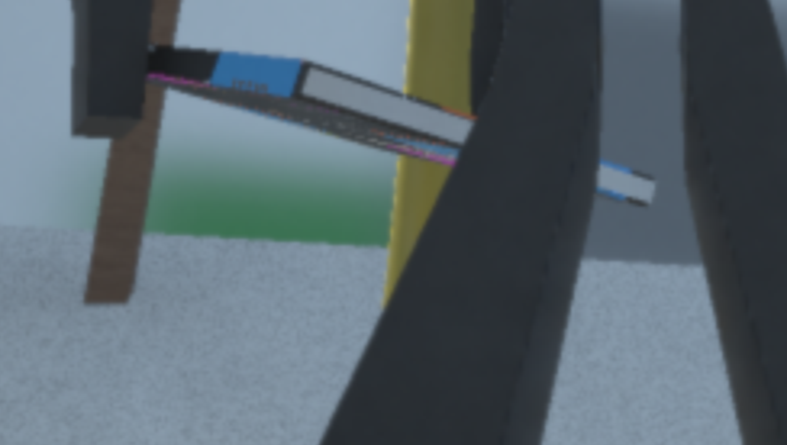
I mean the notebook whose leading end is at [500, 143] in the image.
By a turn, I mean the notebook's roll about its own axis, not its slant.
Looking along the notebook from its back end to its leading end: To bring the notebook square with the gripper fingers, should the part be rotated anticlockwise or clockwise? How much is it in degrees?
Clockwise, 12°
